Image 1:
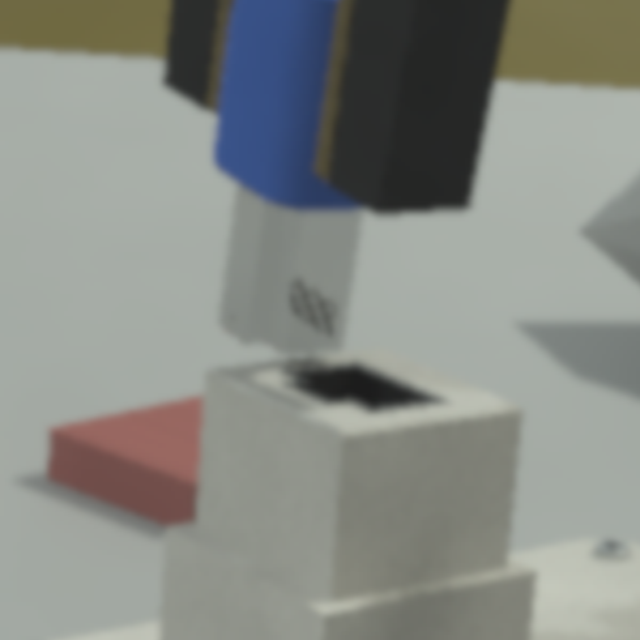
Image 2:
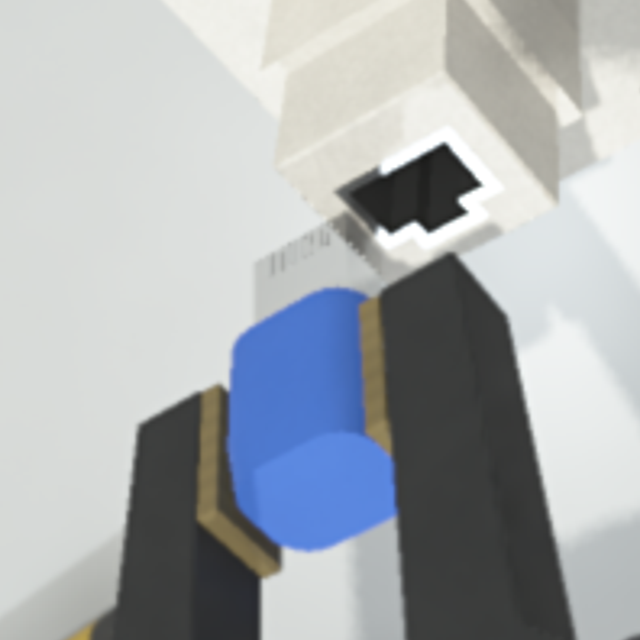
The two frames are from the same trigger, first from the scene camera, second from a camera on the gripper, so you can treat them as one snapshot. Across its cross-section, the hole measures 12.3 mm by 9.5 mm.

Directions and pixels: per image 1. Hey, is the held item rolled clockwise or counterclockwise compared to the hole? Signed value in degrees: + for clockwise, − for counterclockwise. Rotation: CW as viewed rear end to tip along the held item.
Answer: 3

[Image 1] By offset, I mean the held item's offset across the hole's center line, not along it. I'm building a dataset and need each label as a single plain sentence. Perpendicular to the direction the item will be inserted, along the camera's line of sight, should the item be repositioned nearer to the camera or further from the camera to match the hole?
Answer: It should be repositioned nearer to the camera.

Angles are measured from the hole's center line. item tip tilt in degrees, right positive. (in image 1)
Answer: -4

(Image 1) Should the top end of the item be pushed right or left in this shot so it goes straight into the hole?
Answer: Left.

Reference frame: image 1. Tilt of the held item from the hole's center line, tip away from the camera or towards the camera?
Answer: away

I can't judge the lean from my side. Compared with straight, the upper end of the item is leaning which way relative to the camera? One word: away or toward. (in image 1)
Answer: toward
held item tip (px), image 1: [280, 332]
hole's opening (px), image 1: [363, 386]
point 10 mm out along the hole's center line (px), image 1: [372, 282]
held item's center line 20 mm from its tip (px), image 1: [308, 132]
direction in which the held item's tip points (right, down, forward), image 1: [-0.17, 0.91, 0.38]
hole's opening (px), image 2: [417, 189]
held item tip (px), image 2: [317, 256]
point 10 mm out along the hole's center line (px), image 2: [413, 254]
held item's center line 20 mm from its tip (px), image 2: [321, 384]
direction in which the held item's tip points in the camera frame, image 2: [-0.04, -0.69, 0.72]
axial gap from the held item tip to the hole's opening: 2 mm
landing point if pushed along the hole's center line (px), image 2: [318, 244]
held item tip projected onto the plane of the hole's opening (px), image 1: [279, 350]
